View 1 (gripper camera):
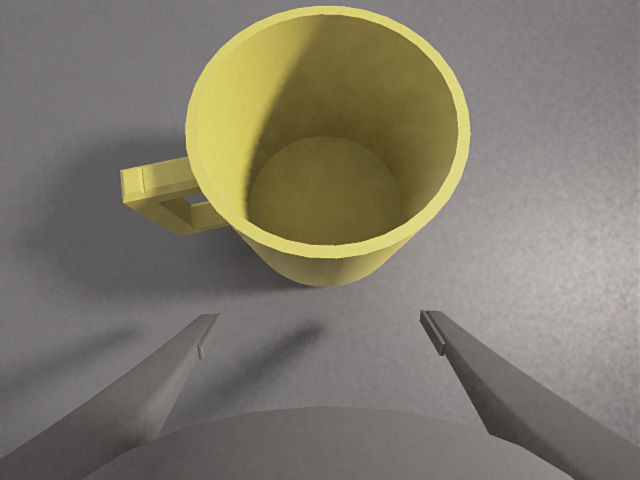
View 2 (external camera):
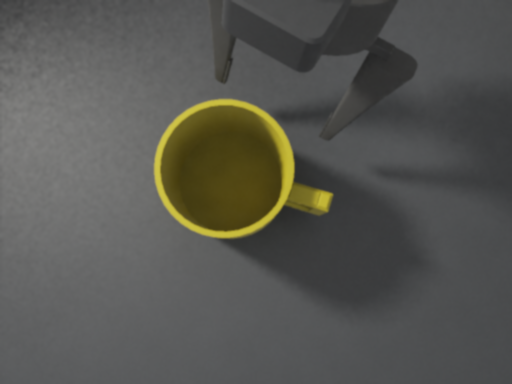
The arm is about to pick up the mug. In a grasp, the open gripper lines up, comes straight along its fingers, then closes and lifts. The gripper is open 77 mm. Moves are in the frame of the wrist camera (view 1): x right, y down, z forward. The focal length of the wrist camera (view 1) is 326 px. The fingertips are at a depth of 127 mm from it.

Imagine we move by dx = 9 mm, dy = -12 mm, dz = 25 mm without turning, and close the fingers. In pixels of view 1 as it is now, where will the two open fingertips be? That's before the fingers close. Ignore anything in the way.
(257, 279) and (422, 277)

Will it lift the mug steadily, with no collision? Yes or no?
No

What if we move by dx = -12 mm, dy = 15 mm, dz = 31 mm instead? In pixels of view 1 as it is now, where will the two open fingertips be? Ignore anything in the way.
(216, 333) and (374, 331)

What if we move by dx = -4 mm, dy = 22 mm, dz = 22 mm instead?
(229, 355) and (397, 352)
